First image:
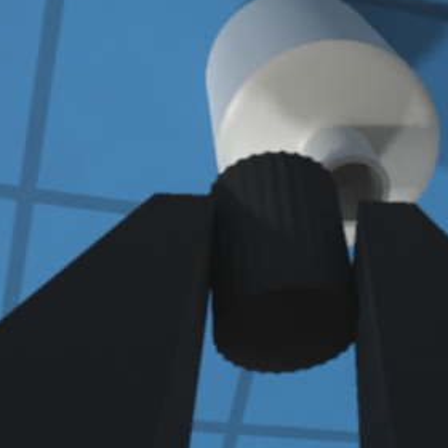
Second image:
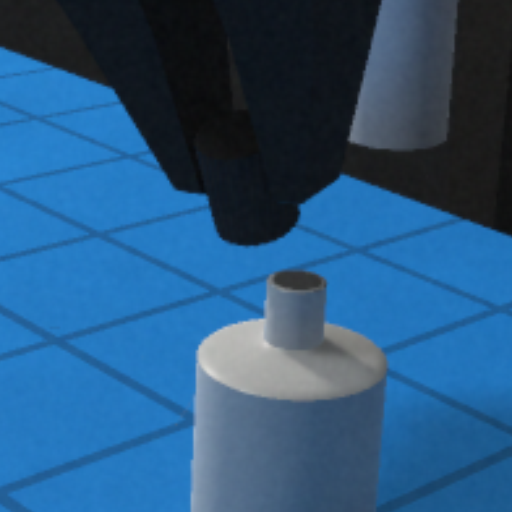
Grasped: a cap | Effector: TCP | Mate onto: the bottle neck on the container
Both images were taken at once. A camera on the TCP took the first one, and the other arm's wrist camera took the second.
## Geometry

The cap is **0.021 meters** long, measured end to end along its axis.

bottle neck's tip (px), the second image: (297, 280)
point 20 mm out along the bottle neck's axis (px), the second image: (302, 184)
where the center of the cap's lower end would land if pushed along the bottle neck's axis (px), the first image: (265, 171)
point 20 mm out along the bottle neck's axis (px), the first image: (385, 261)
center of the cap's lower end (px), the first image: (272, 196)
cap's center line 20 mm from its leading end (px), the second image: (238, 138)
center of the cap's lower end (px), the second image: (257, 219)
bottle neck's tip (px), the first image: (352, 192)
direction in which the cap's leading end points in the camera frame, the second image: [0.18, 0.81, 0.56]
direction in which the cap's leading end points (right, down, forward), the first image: [-0.13, -0.65, 0.75]
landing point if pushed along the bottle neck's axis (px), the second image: (255, 258)
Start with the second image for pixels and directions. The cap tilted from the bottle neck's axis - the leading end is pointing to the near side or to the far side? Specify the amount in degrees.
far side, 17.3 degrees
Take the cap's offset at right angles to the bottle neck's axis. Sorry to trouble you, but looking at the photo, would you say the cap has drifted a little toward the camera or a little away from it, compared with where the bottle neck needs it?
away
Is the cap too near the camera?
No
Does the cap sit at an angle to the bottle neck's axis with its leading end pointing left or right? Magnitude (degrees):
right, 12.8 degrees
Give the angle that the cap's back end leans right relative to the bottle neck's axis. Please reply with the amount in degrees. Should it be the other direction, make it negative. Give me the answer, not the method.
-12.8
